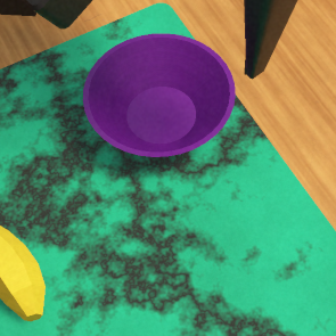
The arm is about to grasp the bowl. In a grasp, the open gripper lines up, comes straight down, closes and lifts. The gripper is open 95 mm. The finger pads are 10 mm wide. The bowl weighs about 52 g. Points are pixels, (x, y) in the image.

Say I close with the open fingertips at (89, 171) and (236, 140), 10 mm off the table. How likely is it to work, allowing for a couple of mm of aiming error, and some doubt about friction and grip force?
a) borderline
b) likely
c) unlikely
a
